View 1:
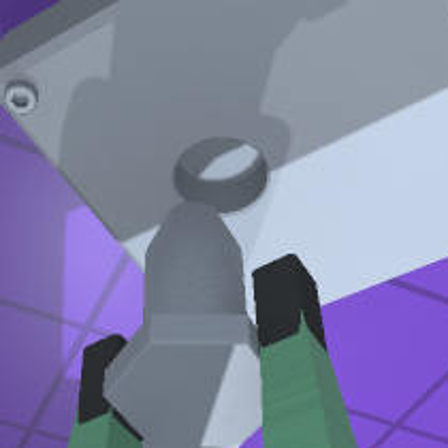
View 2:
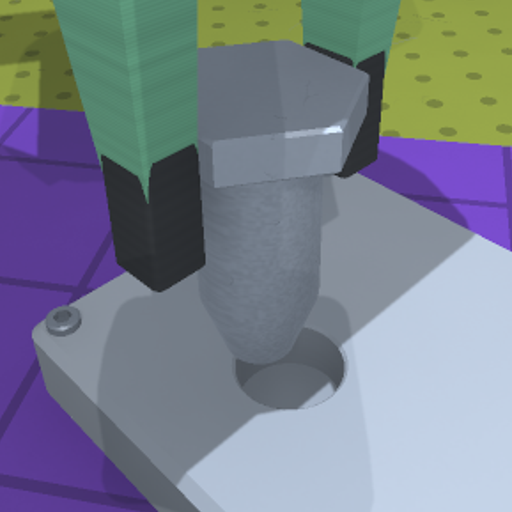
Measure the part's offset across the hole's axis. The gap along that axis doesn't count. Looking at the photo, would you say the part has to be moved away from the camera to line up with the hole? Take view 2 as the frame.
Yes

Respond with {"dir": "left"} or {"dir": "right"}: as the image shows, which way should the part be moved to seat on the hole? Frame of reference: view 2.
{"dir": "right"}

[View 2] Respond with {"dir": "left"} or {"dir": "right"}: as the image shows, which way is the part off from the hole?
{"dir": "left"}

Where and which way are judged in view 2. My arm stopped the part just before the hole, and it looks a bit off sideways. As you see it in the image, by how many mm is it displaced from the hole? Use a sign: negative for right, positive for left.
+4.8 mm
